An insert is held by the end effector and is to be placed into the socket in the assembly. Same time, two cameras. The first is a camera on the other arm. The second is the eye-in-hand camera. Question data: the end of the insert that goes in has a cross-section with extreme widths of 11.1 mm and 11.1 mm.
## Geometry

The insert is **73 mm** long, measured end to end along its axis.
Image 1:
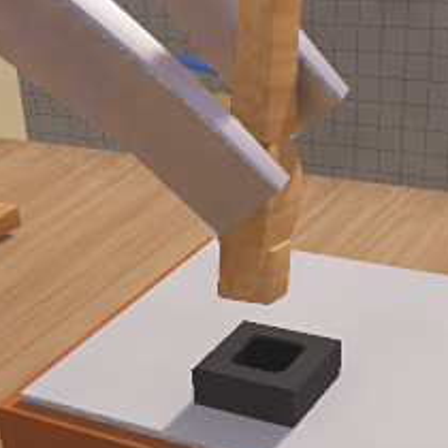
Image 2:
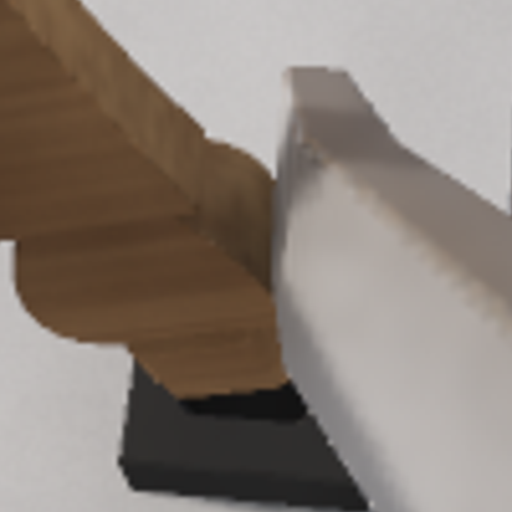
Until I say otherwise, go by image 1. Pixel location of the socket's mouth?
(266,353)
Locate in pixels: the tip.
(252,295)
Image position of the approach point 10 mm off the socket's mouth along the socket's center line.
(265,307)
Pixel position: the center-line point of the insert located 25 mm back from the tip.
(261,162)
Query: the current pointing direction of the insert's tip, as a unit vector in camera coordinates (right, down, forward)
[-0.02, 0.93, 0.36]
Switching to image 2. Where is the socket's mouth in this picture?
(251,355)
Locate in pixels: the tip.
(232,332)
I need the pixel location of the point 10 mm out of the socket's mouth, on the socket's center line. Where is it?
(238,313)
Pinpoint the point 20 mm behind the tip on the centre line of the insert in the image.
(143,237)
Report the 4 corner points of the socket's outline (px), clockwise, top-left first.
(198,292), (320,301), (308,422), (181,411)
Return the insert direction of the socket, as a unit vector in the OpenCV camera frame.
[0.15, 0.53, 0.83]
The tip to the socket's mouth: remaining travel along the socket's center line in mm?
12.2 mm
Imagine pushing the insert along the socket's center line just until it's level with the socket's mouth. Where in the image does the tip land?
(248,383)
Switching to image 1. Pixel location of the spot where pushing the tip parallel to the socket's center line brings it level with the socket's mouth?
(254,350)
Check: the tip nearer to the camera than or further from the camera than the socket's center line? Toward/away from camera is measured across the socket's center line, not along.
Further
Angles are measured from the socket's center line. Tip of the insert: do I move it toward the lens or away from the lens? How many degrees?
Away from the lens, 12°
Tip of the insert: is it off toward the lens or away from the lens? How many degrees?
Toward the lens, 12°
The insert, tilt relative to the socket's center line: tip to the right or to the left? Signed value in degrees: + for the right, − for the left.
-5
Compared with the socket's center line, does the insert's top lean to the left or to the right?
Right
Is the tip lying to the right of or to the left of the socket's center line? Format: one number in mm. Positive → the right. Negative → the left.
-2.3
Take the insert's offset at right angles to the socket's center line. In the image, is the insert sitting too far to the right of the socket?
No
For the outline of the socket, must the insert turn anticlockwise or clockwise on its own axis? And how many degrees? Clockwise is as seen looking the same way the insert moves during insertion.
6° clockwise
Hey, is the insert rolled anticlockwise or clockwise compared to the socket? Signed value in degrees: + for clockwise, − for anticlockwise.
-6
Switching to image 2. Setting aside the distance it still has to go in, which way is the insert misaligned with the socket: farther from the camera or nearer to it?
Nearer
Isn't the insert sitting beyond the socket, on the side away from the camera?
No
